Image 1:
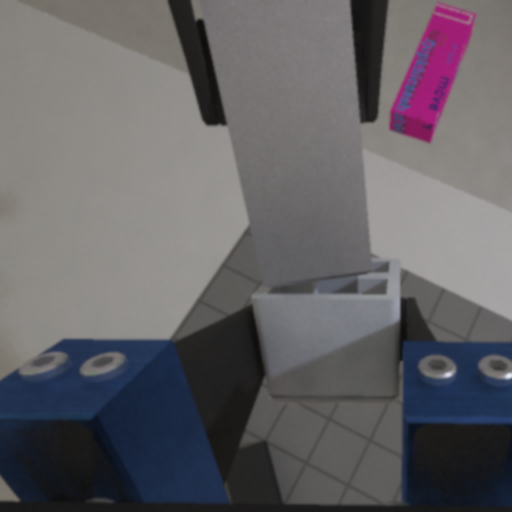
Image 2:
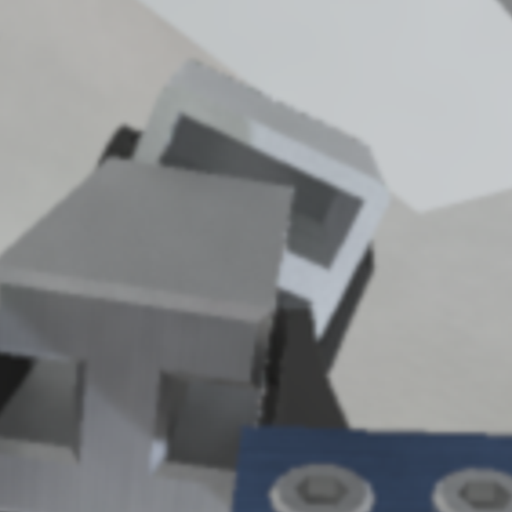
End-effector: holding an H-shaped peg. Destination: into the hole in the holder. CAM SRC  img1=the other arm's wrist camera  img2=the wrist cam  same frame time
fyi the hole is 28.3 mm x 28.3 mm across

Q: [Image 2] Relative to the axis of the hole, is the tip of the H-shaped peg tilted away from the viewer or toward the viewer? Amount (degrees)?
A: 1° away

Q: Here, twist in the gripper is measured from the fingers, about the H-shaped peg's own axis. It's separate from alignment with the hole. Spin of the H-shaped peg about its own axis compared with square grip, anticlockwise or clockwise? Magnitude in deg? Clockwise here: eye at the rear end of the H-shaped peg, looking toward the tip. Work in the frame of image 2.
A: 7° clockwise

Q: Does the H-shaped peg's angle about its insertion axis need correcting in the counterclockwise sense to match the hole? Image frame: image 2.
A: No.

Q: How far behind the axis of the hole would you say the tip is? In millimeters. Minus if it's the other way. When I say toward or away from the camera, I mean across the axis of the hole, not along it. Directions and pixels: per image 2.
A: 2

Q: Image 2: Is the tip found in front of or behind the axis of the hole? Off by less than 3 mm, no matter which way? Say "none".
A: none

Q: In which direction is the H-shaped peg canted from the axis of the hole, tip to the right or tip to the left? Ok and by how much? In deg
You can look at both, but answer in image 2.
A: 3° right

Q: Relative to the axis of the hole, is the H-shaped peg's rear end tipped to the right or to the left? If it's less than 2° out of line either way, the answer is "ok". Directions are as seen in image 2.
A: Left

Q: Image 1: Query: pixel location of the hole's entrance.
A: [336, 275]

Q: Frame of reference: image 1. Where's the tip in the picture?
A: [316, 267]

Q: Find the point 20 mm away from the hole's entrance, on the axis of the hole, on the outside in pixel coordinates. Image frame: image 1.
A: [330, 197]

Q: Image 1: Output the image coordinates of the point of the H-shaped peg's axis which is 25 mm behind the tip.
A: [299, 162]

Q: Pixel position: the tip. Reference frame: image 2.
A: [193, 258]

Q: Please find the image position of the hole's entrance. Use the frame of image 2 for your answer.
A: [232, 246]

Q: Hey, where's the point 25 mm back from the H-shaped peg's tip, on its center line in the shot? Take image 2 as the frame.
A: [165, 318]

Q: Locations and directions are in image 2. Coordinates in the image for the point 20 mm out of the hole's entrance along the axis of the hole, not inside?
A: [226, 293]

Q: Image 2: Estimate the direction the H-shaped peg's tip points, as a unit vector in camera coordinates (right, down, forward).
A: [0.00, -0.39, 0.92]

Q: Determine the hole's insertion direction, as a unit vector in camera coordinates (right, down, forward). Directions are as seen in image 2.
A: [-0.05, -0.41, 0.91]

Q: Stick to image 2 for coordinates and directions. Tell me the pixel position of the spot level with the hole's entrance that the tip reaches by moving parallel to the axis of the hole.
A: [194, 252]

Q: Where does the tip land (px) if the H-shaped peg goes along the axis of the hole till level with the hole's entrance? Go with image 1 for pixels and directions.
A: [317, 278]

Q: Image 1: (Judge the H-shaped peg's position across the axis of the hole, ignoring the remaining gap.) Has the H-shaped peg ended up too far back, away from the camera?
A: No

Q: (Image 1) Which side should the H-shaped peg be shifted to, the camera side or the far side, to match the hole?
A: The far side, 2 mm.
